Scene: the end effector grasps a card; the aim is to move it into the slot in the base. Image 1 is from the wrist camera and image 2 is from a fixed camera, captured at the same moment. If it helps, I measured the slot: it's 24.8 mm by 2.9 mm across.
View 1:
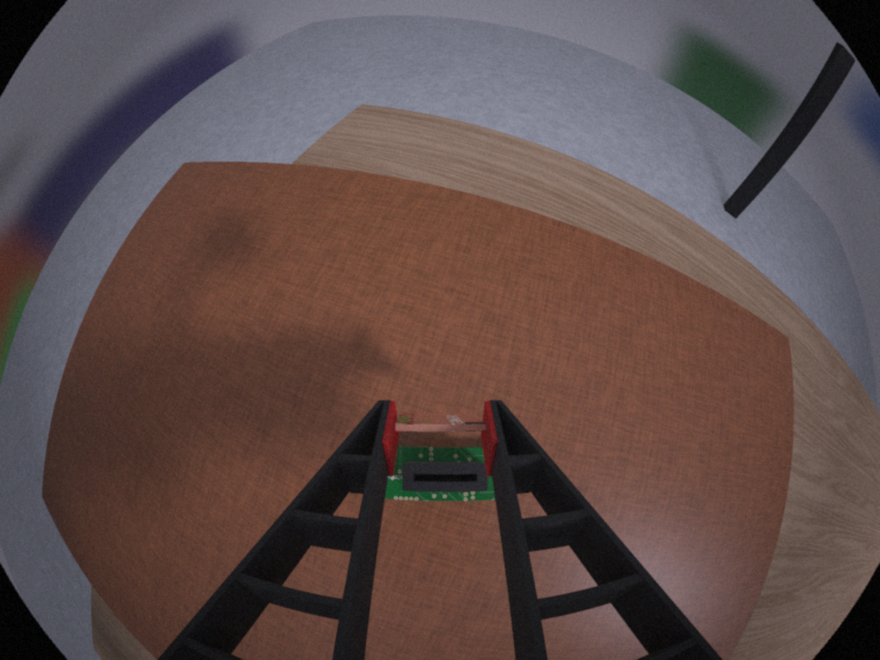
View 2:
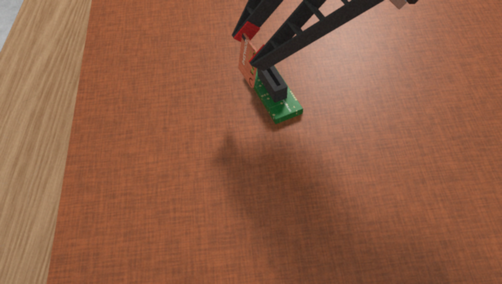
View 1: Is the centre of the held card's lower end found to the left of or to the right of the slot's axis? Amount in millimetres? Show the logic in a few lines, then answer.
Leading end at x=435, y=415, slot at x=445, y=477
Gap along the axis ≈ 12.1 mm
Pushed straight in, it lands at x=435, y=418
Its miss has a component of 9.2 px to the left
Scale that way ≈ 2.54 px/mm
Offset = 9.2 / 2.54 = 3.6 mm
Answer: Left, 3.6 mm
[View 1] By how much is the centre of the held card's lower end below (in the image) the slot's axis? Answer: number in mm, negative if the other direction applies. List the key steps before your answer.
Leading end at x=435, y=415, slot at x=445, y=477
Gap along the axis ≈ 12.1 mm
Pushed straight in, it lands at x=435, y=418
Its miss has a component of 59.5 px toward the top of the picture
Scale that way ≈ 2.48 px/mm
Offset = 59.5 / 2.48 = 24.0 mm
Answer: -24.0
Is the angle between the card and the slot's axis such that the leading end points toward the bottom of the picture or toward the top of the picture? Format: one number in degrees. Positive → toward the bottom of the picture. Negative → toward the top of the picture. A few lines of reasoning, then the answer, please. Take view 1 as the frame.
Leading end at x=435, y=415
30 mm back along its center line: x=440, y=426
If it were straight, that would be at x=433, y=404
The difference has a component of 22.1 px toward the bottom of the picture
At about 3.7 px/mm, that's 22.1 / 3.7 = 6.0 mm
Its tail end leans asin(6.0 / 30) = 12° that way, so its leading end points toward the top of the picture
Answer: -12
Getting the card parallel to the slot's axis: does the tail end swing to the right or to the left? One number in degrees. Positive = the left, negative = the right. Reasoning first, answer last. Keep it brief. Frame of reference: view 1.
Leading end at x=435, y=415
30 mm back along its center line: x=440, y=426
If it were straight, that would be at x=433, y=404
The difference has a component of 6.9 px to the right
At about 3.76 px/mm, that's 6.9 / 3.76 = 1.8 mm
Its tail end leans asin(1.8 / 30) = 3° that way, so its leading end points to the left
Answer: 3
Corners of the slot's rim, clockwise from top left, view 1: x=413, y=473, x=476, y=474, x=476, y=481, x=413, y=480
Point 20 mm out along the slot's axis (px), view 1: x=446, y=483
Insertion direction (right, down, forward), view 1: [0.00, 0.37, 0.93]
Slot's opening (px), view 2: x=272, y=74
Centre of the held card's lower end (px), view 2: x=245, y=77
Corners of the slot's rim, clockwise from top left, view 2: x=263, y=65, x=266, y=63, x=280, y=84, x=277, y=86
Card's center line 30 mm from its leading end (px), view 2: x=250, y=45
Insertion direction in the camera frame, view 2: [0.04, 0.55, 0.83]
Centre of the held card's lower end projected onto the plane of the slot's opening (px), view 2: x=246, y=88
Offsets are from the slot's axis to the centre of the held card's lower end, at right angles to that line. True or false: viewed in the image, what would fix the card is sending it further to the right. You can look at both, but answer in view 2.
True
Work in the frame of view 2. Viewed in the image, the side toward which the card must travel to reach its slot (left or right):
Right
